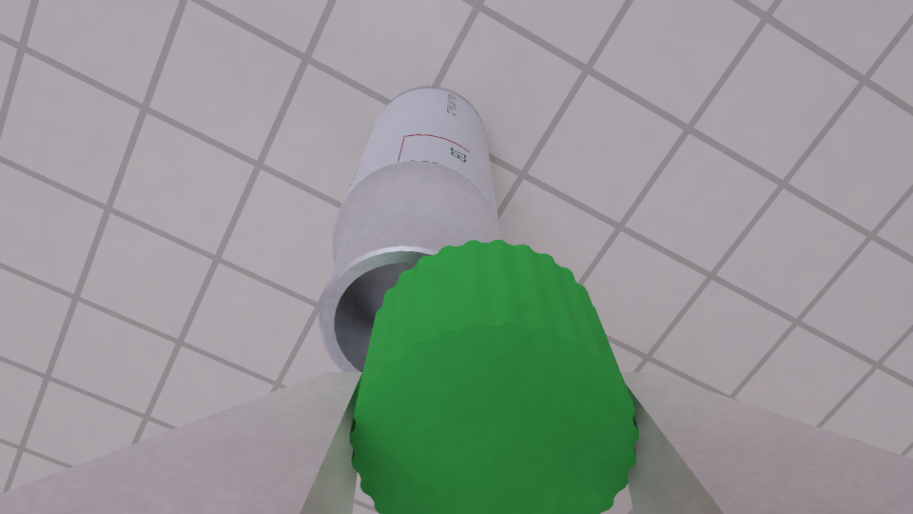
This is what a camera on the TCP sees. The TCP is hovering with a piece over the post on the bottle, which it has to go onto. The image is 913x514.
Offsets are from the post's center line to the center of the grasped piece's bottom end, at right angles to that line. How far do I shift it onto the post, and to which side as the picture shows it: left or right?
12 mm to the left

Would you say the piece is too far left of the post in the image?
No

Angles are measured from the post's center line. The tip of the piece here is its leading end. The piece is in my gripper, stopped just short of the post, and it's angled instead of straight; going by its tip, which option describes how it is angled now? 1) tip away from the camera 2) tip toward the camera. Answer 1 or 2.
1

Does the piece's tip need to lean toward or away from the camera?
It needs to lean toward the camera.

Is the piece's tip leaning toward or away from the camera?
It's leaning away from the camera.

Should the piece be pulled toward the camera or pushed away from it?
pushed
